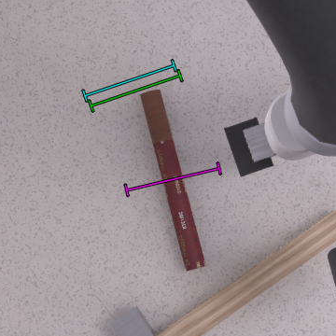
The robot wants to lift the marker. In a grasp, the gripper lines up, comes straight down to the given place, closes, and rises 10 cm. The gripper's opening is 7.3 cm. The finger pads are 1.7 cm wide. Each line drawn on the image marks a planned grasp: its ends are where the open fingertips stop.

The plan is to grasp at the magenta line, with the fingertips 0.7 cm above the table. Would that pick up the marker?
Yes.
